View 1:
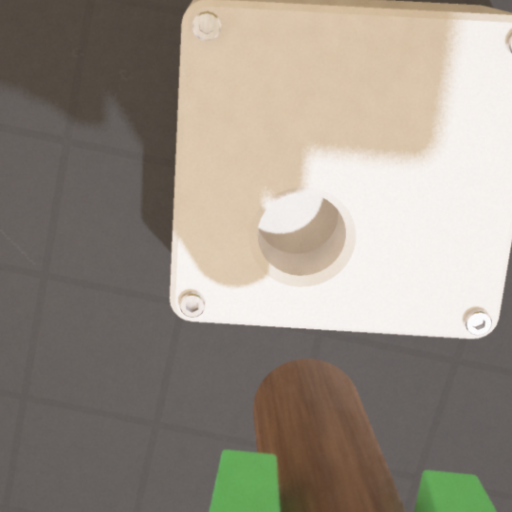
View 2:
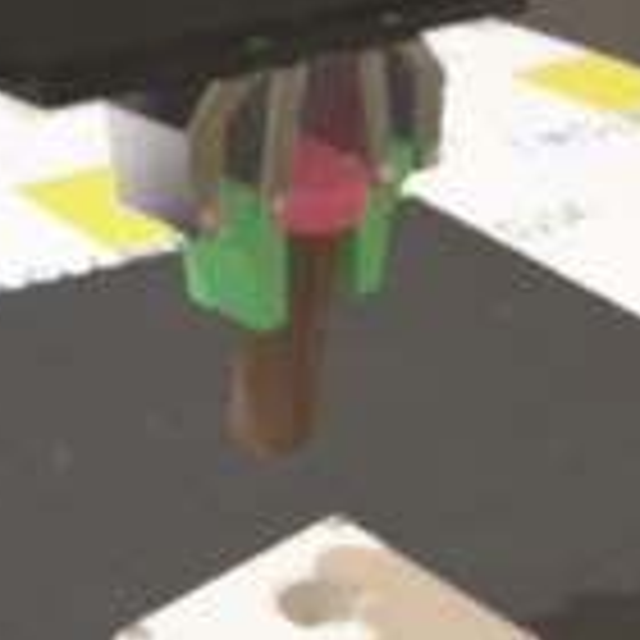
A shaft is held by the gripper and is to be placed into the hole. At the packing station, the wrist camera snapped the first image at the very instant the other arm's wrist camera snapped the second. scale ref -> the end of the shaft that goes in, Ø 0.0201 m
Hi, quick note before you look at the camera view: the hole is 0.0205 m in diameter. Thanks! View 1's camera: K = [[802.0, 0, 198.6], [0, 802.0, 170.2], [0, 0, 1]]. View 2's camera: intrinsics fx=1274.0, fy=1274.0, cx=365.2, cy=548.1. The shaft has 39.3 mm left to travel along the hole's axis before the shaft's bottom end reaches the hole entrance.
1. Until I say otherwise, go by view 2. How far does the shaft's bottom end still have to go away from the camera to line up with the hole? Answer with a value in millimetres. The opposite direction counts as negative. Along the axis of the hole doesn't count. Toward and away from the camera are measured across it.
-14.4
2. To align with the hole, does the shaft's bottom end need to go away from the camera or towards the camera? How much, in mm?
Towards, 14.4 mm
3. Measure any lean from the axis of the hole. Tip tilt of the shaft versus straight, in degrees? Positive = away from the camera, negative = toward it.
+5°
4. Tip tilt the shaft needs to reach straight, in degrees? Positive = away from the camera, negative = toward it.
-5°
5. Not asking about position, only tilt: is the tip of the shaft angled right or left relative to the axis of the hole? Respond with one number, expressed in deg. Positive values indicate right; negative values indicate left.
-4
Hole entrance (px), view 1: (302, 237)
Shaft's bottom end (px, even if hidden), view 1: (305, 406)
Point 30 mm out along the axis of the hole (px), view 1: (315, 292)
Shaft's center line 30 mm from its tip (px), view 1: (327, 494)
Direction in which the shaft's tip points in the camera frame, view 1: [0.02, -0.16, 0.99]
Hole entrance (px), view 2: (317, 597)
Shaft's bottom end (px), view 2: (271, 432)
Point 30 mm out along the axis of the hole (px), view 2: (322, 500)
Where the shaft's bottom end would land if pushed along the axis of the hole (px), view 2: (269, 561)
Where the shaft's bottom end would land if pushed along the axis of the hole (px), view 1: (290, 313)
